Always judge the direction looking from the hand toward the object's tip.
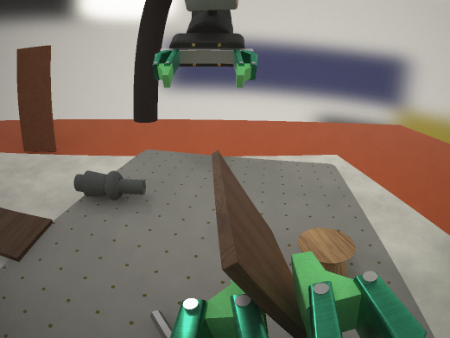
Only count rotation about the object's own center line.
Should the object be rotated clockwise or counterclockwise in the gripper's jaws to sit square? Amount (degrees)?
Clockwise, 23°
